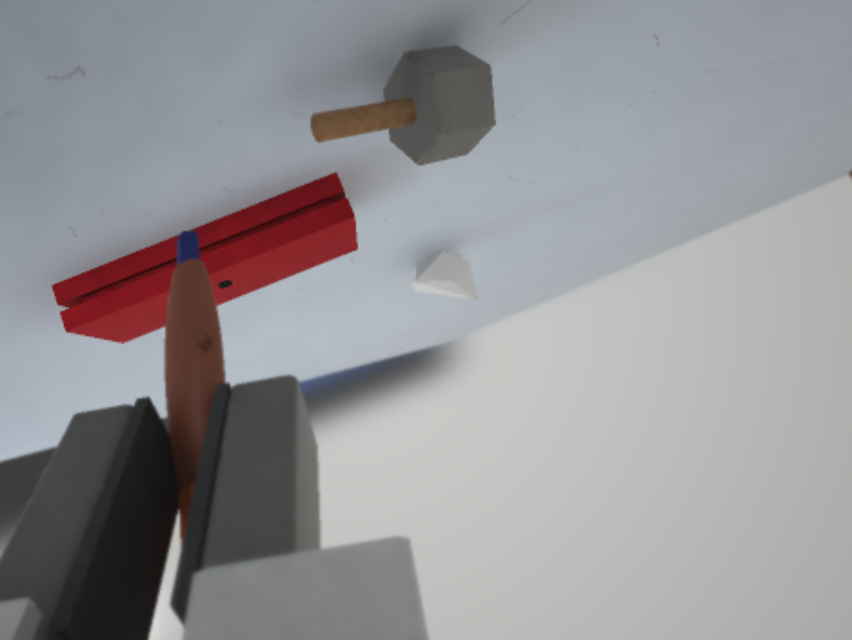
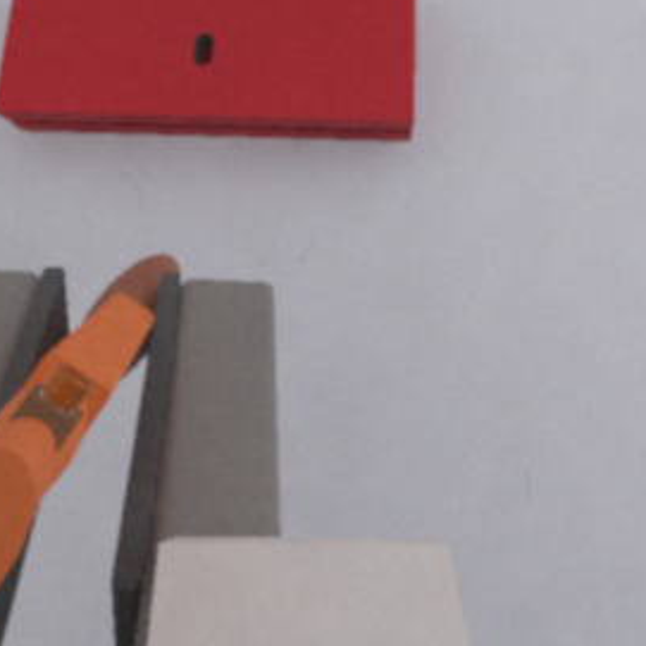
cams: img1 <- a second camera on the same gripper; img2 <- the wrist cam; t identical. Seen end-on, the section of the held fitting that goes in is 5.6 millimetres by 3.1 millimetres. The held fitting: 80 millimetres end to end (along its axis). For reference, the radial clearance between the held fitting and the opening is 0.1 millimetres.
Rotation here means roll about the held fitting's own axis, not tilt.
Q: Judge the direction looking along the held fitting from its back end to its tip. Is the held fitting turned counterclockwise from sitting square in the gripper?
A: No

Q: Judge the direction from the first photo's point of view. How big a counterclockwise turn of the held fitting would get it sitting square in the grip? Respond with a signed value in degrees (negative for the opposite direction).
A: 31

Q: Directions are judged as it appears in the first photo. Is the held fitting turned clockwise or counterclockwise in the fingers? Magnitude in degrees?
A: Clockwise, 31°
